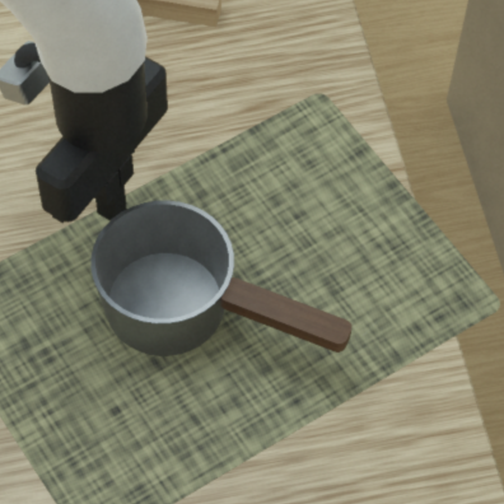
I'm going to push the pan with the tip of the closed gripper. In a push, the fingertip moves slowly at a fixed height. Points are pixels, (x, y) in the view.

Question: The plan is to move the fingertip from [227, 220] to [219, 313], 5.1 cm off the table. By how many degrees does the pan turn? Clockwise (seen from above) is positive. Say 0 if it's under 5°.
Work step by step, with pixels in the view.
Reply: In the view, it goes mostly down.
The center of mass is at [171, 288]. Projected to the push's height, it's at [170, 273].
The push's line passes right of the center of mass.
Pushing down, right of the center of mass, turns it clockwise.
Answer: 40
